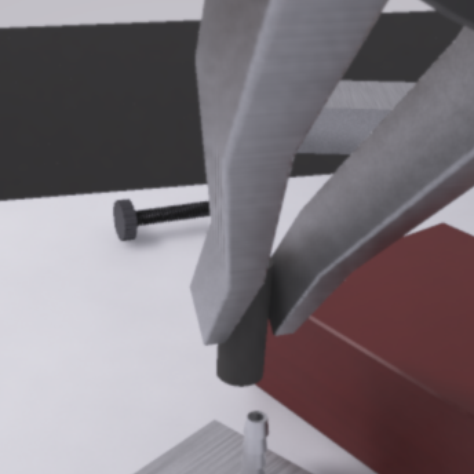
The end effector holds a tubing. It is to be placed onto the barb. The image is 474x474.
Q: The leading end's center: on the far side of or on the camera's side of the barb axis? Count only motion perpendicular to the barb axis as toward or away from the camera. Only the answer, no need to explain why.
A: Far side
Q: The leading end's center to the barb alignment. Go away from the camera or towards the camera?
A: Towards
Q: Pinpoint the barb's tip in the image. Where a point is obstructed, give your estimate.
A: (257, 416)
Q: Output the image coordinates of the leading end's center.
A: (239, 374)
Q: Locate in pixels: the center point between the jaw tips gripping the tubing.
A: (242, 308)
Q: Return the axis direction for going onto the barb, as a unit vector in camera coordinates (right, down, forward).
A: [-0.02, 0.83, 0.56]
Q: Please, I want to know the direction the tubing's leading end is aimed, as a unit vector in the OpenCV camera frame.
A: [-0.02, 0.83, 0.56]
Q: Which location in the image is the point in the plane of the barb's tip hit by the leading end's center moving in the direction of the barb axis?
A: (238, 387)
